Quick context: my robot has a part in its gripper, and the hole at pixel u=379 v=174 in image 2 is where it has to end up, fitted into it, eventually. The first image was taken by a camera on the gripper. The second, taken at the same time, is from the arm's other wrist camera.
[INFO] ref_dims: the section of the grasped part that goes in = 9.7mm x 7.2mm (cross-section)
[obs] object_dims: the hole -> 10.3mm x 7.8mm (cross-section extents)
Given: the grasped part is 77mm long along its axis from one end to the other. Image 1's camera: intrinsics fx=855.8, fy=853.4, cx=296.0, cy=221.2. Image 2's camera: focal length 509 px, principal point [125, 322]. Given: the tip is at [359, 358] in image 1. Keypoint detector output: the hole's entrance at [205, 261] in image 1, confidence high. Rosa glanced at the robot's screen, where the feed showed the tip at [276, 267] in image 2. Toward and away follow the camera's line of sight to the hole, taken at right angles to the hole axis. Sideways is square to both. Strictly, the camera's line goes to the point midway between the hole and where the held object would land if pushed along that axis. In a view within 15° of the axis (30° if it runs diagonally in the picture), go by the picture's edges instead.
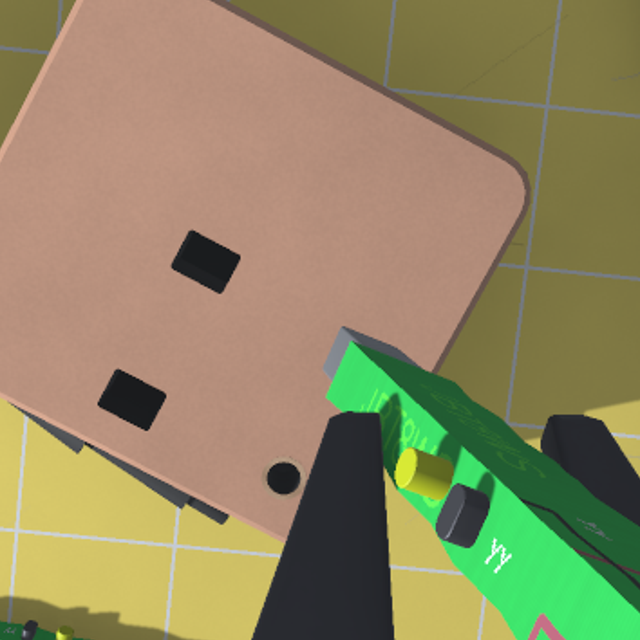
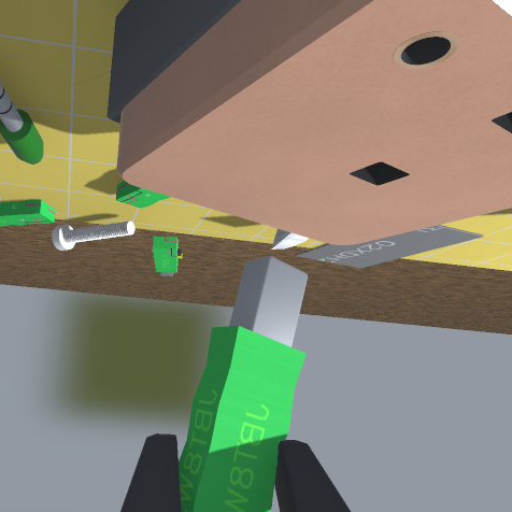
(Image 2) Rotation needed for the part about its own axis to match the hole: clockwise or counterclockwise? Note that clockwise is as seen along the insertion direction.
Clockwise

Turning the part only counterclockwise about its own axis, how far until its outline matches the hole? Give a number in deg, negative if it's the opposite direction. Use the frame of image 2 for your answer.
-4

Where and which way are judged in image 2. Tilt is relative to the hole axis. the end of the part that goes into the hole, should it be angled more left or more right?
left

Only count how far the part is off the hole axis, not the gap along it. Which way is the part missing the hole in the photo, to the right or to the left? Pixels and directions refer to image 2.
It's missing it to the left.

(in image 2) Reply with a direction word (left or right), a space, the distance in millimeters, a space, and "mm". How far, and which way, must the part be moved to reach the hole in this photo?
right 18.8 mm

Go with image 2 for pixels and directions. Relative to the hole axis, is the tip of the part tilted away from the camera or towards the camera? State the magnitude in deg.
Away, 7°

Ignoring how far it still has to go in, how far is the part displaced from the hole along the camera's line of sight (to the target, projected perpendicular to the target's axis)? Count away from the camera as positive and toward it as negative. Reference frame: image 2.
-19.8 mm

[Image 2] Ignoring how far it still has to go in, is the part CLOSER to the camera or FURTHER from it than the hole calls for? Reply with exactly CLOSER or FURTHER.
CLOSER

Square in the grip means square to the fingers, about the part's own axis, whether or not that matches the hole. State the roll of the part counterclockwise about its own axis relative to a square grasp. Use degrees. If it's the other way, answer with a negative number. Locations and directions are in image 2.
-24

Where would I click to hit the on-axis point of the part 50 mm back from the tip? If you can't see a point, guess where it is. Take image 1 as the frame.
[517, 513]

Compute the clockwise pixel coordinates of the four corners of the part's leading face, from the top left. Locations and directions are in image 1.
[341, 326], [396, 348], [377, 390], [322, 368]

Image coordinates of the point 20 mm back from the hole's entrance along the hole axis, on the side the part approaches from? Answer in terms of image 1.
[193, 278]

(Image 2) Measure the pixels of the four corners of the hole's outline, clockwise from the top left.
[347, 173], [380, 161], [411, 174], [377, 185]

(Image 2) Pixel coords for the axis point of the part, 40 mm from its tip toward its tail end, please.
[225, 479]

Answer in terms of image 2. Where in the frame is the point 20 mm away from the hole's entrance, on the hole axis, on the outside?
[377, 263]

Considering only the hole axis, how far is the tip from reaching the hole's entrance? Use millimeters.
25.5 mm

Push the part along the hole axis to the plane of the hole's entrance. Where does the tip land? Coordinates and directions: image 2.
[281, 140]

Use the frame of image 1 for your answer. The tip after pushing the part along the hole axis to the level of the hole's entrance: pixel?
[347, 324]
